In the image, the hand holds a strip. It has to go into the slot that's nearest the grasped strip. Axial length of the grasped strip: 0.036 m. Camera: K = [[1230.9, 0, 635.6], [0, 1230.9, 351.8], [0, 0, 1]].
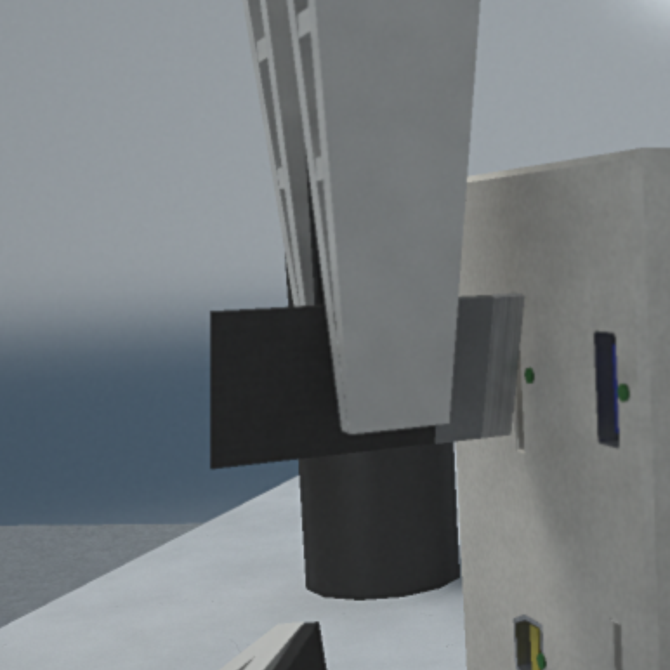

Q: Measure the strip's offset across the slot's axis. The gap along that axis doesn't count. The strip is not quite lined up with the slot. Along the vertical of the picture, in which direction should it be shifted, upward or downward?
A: Downward
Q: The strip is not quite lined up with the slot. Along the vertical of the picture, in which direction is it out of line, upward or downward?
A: Upward
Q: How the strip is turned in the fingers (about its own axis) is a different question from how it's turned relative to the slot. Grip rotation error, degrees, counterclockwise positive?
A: -18°
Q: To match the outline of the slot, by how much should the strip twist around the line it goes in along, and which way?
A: Anticlockwise, 18°.
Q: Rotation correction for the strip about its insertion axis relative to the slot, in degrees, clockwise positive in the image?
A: -18
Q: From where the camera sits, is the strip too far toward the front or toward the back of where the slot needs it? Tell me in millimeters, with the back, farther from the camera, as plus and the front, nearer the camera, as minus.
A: -2.6 mm
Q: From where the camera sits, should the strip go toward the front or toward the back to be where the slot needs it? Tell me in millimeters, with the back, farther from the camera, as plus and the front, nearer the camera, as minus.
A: +2.6 mm
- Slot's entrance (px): (516, 373)
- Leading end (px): (516, 365)
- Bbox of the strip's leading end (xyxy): [507, 292, 524, 435]
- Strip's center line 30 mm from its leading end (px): (267, 387)
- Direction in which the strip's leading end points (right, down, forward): [0.86, -0.07, 0.50]
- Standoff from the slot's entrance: 1.2 mm
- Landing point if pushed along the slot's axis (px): (524, 364)
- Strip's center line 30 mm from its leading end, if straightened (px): (267, 387)
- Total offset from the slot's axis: 2.8 mm
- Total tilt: 0°
